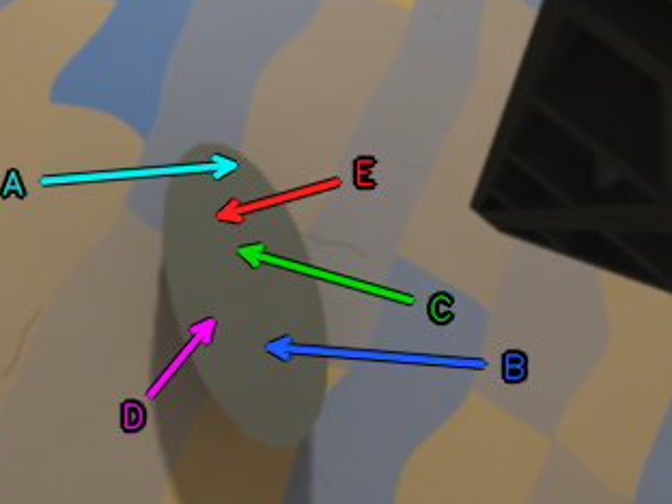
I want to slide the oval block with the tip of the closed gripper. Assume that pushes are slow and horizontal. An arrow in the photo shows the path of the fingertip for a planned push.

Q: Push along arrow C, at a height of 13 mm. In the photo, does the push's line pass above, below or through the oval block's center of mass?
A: Above it

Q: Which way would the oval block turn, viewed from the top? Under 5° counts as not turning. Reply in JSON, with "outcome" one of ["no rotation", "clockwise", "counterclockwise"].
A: {"outcome": "counterclockwise"}
